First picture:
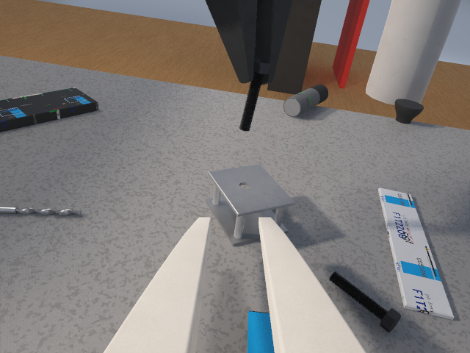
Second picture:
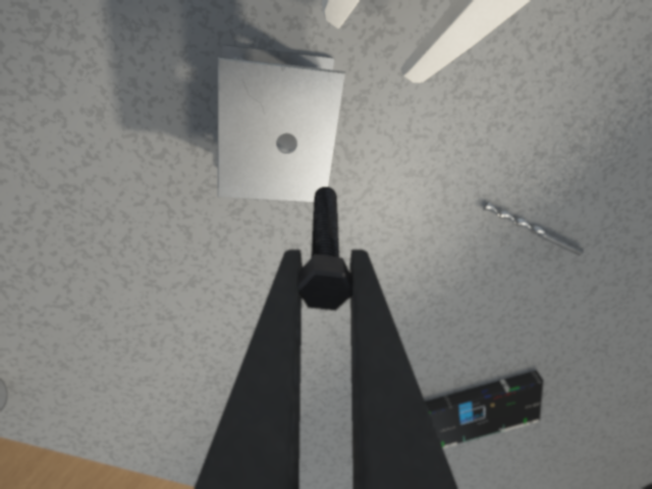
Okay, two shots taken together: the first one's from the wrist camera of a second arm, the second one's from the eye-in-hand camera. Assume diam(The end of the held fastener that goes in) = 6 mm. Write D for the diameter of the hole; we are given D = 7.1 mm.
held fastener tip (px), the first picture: [244, 129]
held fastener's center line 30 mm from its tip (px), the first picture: [258, 74]
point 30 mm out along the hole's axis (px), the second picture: [295, 183]
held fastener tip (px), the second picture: [325, 196]
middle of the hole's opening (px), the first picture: [244, 185]
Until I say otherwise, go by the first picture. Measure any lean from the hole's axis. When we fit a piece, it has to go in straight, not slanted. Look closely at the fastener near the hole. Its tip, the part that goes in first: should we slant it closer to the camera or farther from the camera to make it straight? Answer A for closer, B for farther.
B
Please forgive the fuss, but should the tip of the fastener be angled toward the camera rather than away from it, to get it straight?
No
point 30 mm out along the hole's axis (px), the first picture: [251, 142]
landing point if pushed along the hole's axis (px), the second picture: [307, 141]
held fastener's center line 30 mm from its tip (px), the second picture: [325, 270]
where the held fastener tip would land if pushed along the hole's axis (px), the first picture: [235, 188]
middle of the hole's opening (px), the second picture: [286, 143]
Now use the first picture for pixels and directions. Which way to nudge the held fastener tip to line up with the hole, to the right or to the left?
right
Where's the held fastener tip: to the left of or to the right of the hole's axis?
left
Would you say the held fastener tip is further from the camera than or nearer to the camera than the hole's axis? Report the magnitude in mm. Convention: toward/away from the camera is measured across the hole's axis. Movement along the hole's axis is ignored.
nearer, 5 mm
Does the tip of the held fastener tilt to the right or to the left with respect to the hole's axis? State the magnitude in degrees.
left, 5.7 degrees
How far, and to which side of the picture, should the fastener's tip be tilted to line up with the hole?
5.7° to the right
